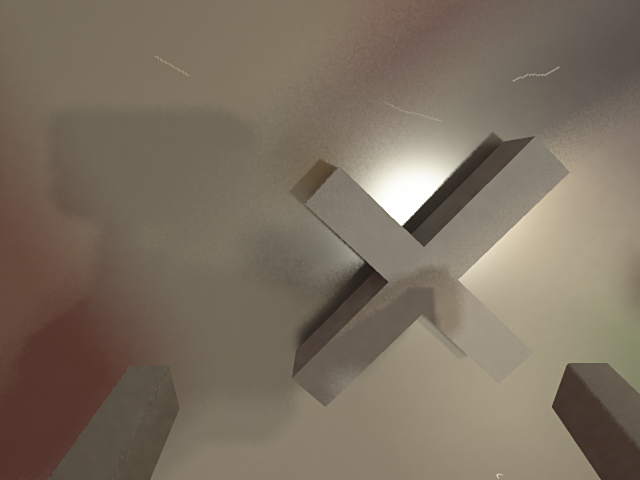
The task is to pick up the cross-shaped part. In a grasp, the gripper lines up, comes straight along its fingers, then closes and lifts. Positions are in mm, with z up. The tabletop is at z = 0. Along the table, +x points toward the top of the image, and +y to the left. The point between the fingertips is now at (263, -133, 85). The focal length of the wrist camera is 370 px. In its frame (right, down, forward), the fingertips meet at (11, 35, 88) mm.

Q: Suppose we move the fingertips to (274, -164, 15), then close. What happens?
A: It's held firmly, and lifts cleanly.

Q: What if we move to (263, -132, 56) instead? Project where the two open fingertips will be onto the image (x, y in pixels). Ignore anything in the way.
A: (209, 335) and (498, 333)

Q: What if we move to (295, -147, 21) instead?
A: (270, 222) and (501, 220)

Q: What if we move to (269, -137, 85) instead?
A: (191, 367) and (580, 365)

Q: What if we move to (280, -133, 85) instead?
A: (169, 323) and (567, 320)

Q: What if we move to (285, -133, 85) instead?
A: (168, 303) and (569, 300)

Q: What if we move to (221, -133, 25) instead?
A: (238, 399) and (456, 398)
